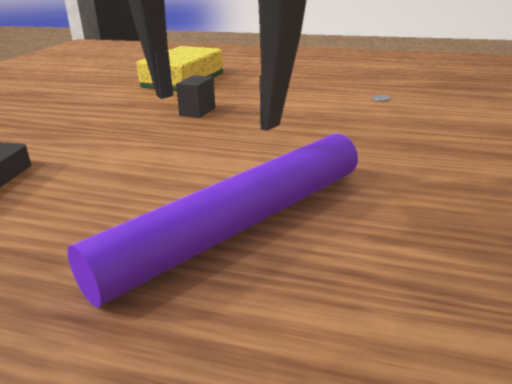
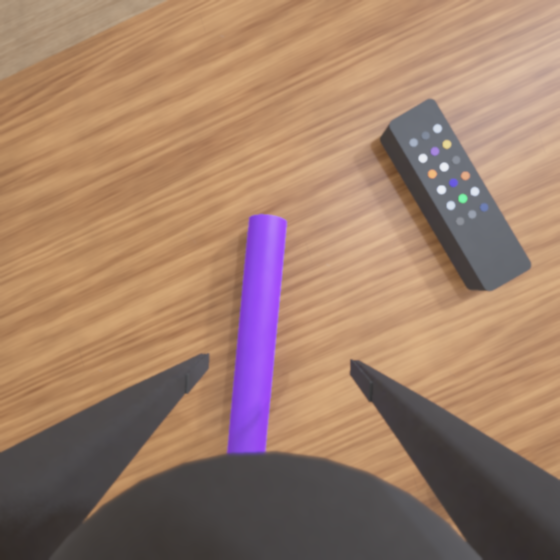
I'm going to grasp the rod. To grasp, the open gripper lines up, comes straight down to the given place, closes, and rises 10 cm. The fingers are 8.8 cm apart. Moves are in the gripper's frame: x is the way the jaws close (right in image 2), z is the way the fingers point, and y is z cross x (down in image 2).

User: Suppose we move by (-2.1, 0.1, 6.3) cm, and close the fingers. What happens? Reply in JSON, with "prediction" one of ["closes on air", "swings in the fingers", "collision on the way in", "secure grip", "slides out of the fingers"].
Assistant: {"prediction": "secure grip"}
